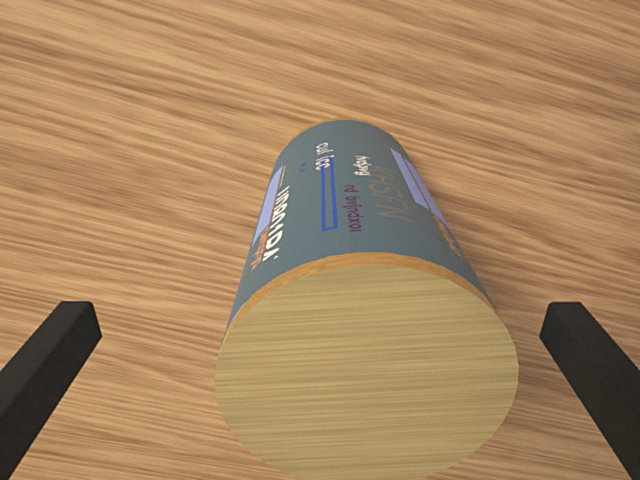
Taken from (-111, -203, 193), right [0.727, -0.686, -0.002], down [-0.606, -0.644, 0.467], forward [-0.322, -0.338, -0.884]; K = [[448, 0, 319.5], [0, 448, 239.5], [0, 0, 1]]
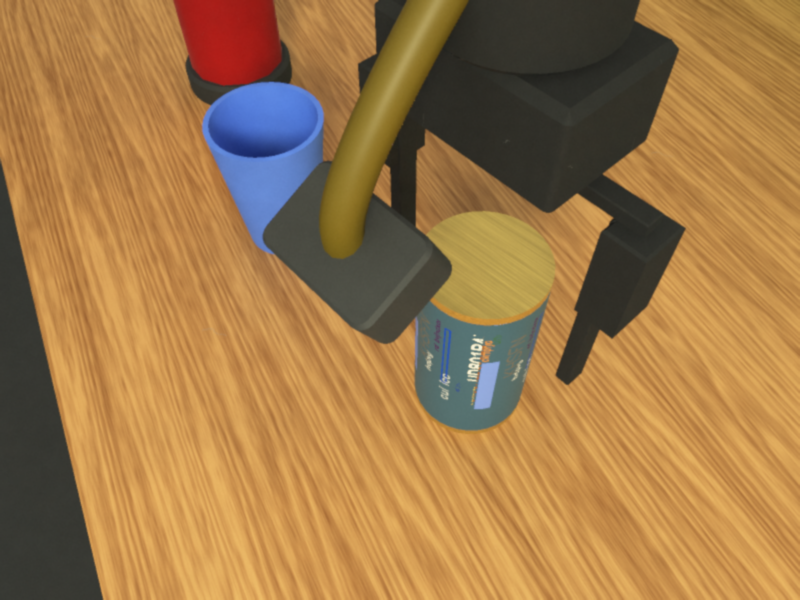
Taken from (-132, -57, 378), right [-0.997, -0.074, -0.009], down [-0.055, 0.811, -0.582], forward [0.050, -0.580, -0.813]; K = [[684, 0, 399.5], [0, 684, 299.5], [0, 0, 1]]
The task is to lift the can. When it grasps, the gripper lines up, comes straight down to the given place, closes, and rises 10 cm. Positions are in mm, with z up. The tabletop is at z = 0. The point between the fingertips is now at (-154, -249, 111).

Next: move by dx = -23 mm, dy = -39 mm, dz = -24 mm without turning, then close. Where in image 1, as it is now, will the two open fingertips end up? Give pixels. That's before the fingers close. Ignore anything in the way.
(194, 381) and (506, 382)

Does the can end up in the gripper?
No
